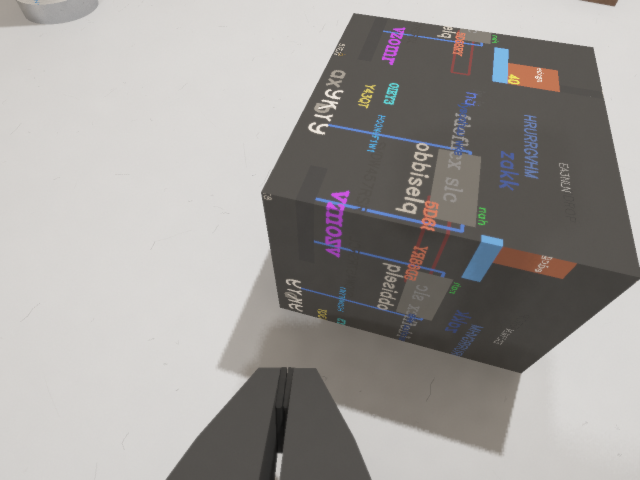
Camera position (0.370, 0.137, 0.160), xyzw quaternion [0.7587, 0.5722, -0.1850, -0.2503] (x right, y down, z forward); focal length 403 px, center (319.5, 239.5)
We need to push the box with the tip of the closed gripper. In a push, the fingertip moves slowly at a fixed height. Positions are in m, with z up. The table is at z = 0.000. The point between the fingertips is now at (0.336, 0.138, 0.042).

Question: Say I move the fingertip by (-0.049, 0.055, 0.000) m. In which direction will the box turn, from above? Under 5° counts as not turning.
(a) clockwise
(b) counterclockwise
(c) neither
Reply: c
